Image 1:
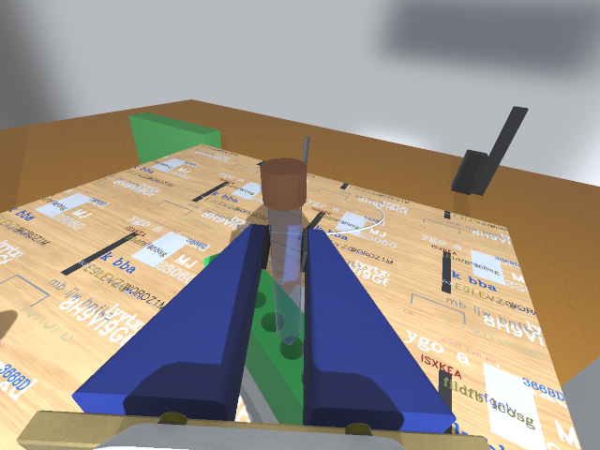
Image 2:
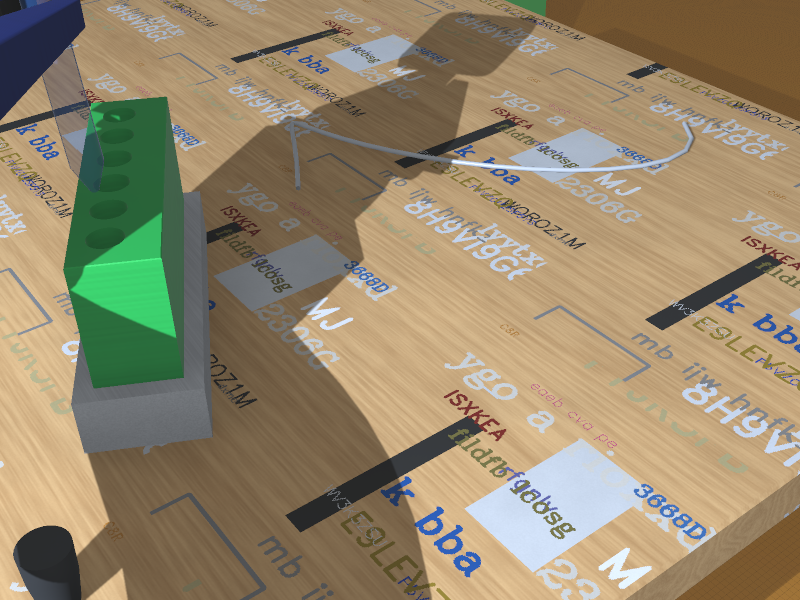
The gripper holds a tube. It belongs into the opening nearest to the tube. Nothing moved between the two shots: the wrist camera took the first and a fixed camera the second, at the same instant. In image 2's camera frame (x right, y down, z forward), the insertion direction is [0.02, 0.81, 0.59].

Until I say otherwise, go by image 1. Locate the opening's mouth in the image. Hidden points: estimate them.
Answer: (292, 347)

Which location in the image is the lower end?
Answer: (289, 342)

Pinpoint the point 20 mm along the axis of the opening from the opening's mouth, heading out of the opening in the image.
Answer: (294, 328)

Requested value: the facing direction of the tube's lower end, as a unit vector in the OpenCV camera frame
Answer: [0.00, 0.83, 0.56]

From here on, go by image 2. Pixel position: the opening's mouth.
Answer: (108, 209)

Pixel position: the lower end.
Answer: (95, 190)

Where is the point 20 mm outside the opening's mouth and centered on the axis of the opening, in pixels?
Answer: (99, 168)

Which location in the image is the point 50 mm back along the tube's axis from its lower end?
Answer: (62, 78)

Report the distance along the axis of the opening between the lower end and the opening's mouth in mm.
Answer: 10.2 mm

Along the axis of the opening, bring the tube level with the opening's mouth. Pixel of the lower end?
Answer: (99, 211)

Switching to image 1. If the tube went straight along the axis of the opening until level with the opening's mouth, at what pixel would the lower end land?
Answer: (288, 351)

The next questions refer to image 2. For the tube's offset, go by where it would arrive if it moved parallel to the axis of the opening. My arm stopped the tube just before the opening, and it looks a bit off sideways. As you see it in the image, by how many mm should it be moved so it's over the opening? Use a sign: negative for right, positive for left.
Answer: -3.8 mm

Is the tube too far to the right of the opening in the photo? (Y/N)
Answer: N

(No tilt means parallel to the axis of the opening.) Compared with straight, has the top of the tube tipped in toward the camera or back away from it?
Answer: It has tipped 4 degrees back away from the camera.

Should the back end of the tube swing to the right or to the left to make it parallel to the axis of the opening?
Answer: right
